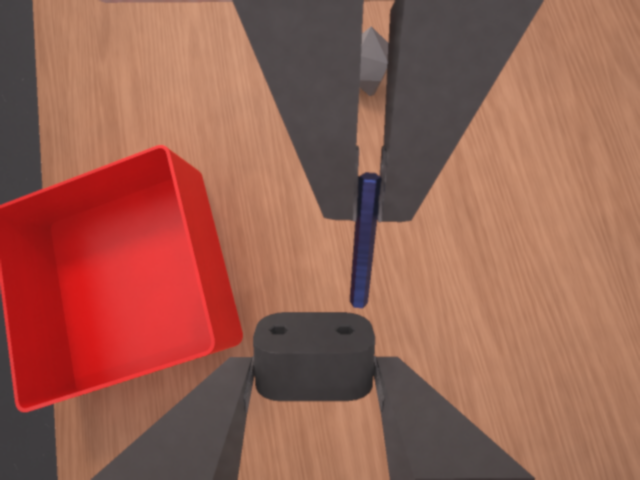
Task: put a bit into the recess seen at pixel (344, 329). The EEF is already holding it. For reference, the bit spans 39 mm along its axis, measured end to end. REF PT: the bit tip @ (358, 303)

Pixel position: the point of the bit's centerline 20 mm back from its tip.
(363, 245)
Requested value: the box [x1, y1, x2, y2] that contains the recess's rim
[336, 325, 353, 333]
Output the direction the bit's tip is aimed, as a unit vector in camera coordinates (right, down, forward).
[-0.01, 0.82, 0.58]
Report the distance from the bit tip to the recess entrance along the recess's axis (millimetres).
12.6
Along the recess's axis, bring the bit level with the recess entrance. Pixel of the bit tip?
(356, 342)
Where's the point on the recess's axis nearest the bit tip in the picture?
(346, 291)
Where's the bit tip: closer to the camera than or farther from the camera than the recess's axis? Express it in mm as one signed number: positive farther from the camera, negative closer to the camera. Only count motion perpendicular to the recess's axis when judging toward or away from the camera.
-7.2
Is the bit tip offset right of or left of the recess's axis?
Right
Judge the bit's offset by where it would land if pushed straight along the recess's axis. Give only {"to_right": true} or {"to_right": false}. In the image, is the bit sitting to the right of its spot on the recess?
{"to_right": true}
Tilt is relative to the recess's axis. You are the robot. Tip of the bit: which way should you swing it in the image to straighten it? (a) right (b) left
a
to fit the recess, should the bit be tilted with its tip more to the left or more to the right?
right
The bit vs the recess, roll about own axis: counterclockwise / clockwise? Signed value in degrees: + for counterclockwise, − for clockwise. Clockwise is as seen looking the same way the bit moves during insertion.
-9.1
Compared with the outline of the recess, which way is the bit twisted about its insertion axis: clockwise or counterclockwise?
It's twisted clockwise.
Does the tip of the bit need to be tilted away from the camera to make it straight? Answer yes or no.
no
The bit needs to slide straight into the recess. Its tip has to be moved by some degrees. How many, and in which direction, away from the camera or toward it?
18.5 degrees, toward the camera.
